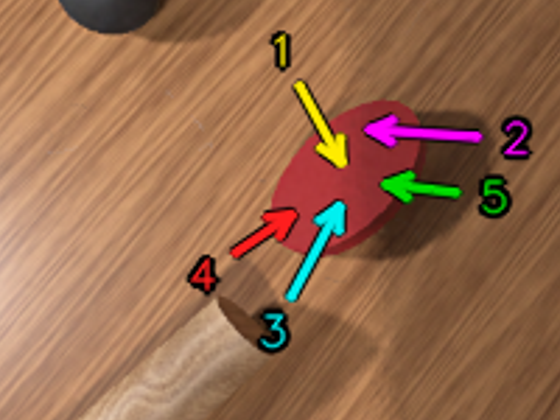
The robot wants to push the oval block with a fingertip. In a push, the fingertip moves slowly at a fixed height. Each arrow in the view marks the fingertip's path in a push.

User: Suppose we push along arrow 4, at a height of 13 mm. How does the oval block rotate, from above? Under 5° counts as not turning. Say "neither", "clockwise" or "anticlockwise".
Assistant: neither
